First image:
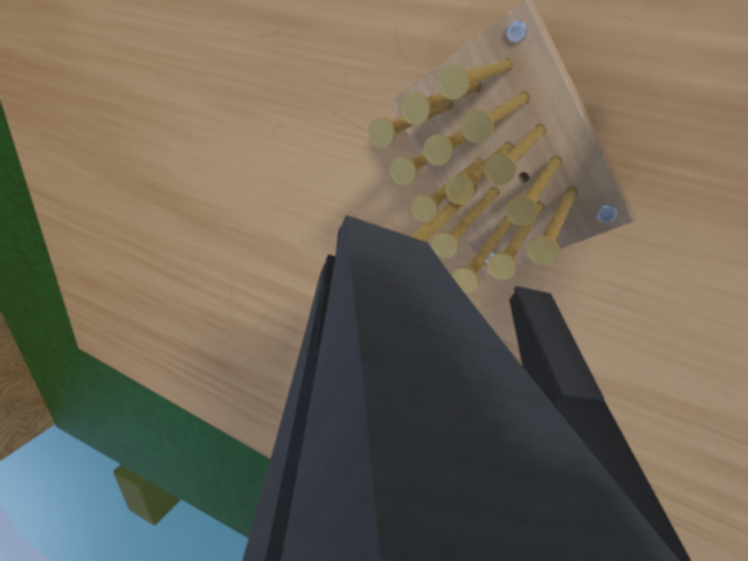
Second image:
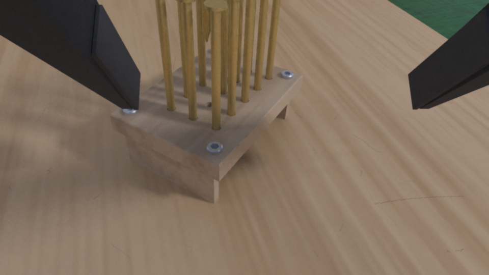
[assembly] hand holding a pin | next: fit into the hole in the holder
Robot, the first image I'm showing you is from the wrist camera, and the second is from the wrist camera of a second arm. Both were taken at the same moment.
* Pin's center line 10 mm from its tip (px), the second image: (206, 15)
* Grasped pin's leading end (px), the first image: (476, 185)
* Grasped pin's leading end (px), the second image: (206, 42)
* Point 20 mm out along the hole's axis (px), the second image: (208, 58)
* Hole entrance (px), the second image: (209, 104)
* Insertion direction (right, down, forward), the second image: [-0.05, 0.75, 0.66]
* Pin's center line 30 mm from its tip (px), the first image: (436, 222)

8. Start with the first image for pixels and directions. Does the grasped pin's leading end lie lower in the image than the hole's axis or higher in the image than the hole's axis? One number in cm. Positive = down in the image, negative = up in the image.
-0.25

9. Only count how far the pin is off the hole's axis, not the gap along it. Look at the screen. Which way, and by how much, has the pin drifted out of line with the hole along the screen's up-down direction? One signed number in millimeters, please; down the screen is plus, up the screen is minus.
-2.5 mm
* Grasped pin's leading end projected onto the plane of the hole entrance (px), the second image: (207, 91)

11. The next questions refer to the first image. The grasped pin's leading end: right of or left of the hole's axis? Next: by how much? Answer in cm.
Left, 0.84 cm

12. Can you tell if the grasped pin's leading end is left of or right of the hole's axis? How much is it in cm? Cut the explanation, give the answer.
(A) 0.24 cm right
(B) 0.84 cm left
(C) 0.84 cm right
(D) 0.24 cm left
B
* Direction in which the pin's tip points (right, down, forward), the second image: [-0.05, 0.75, 0.66]
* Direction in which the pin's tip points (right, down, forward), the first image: [0.47, -0.44, 0.77]
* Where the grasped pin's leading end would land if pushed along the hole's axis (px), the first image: (497, 165)
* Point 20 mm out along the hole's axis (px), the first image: (507, 196)
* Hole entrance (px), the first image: (523, 177)
